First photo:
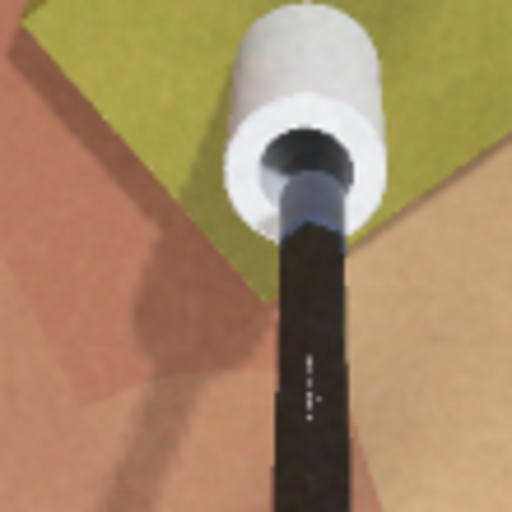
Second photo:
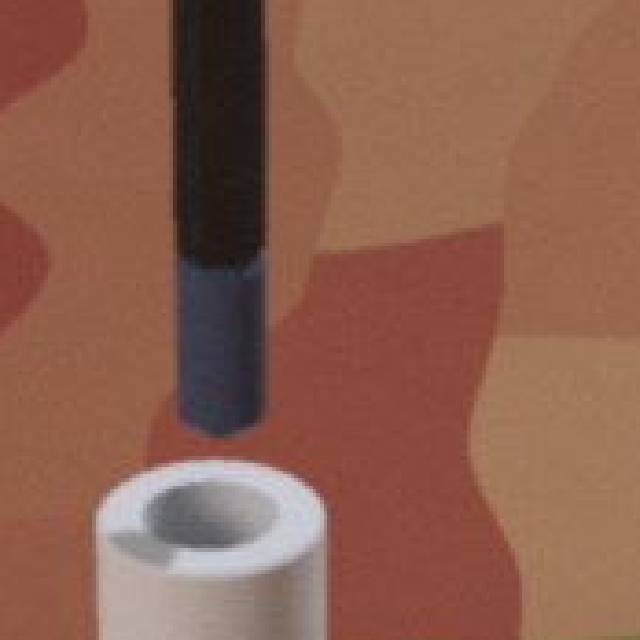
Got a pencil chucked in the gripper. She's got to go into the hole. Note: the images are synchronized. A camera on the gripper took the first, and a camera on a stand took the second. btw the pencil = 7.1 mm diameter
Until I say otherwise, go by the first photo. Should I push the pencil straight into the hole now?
Yes. It's lined up and straight, so push it straight in.
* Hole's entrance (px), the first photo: (305, 173)
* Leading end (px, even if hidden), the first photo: (312, 197)
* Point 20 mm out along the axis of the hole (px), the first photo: (305, 245)
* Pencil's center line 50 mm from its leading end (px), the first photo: (312, 410)
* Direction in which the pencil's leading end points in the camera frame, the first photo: [0.00, -0.52, 0.86]
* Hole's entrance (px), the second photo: (210, 514)
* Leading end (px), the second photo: (222, 421)
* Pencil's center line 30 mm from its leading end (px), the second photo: (218, 71)
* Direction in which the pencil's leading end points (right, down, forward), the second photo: [-0.05, 0.90, 0.43]
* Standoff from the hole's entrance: 8.4 mm
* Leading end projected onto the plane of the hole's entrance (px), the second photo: (223, 513)
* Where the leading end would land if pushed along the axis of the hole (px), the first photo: (312, 168)
